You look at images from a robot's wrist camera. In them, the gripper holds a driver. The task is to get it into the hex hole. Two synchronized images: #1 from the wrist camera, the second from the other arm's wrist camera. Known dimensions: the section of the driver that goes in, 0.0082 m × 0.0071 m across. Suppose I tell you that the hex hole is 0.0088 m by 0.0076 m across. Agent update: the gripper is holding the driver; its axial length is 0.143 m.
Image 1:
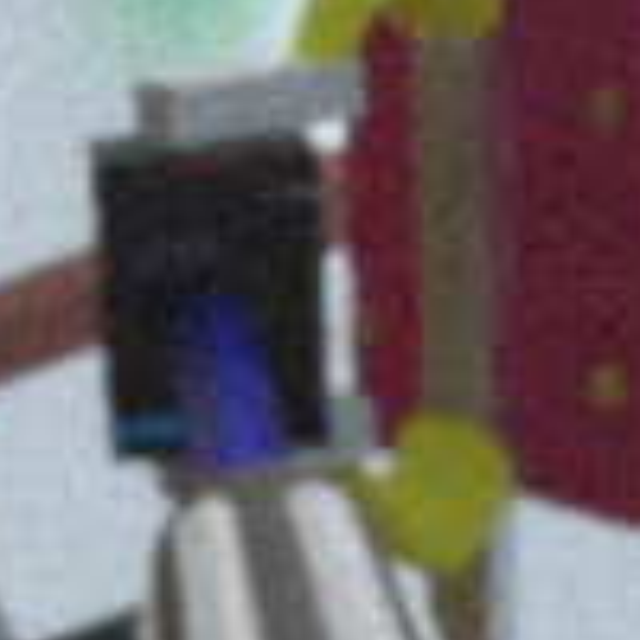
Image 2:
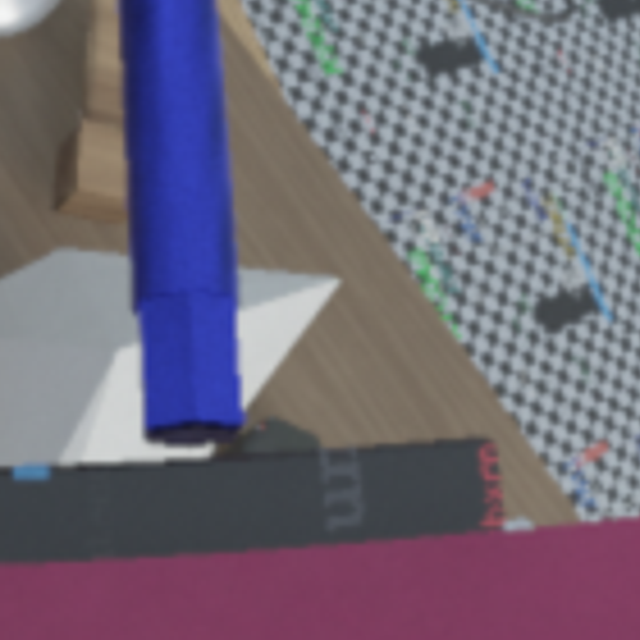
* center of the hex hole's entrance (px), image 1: (175, 314)
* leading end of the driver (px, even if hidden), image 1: (208, 329)
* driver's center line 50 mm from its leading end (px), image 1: (239, 459)
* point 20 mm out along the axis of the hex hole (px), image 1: (190, 361)
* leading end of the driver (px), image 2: (192, 438)
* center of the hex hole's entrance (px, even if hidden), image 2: (205, 492)
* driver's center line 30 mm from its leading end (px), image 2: (171, 69)
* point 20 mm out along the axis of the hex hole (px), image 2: (185, 238)
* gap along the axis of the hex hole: 3.5 mm
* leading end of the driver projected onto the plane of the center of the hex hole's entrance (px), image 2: (196, 486)
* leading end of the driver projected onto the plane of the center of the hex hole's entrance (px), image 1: (205, 321)
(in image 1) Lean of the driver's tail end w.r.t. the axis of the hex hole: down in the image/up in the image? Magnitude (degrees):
up, 1.4°
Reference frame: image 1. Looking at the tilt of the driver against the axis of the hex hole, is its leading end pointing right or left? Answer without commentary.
right
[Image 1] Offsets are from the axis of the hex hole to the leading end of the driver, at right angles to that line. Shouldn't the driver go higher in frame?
Yes
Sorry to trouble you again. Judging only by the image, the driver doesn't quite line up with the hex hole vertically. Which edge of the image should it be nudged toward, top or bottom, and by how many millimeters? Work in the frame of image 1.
Top, 0.8 mm
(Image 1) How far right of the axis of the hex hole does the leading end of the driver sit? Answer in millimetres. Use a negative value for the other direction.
3.3
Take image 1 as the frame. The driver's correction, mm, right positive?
-3.3 mm
